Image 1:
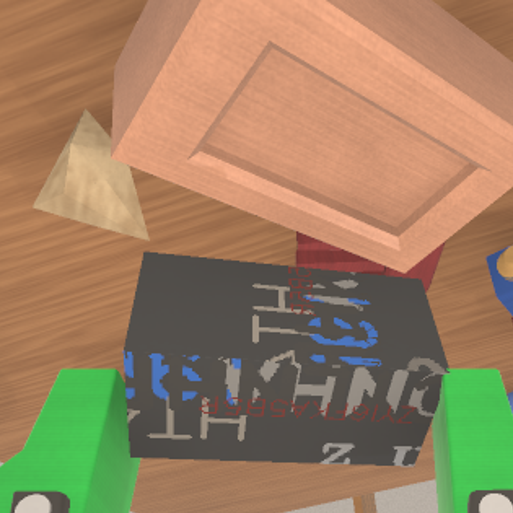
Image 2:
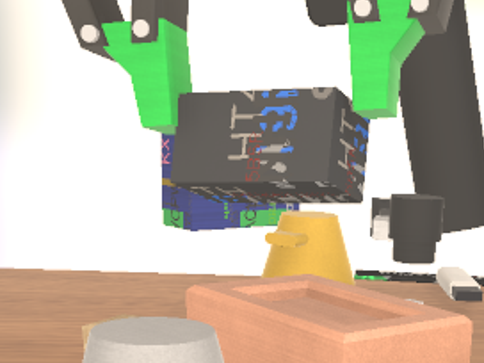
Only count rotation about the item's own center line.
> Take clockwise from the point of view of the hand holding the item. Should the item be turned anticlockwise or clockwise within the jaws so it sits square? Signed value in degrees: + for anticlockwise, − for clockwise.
11
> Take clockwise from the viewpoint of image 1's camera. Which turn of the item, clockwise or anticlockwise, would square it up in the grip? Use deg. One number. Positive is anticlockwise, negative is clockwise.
11
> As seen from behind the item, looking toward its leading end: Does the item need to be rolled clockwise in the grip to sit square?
no
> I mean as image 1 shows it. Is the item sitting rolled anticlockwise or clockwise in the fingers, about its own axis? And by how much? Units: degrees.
11° clockwise
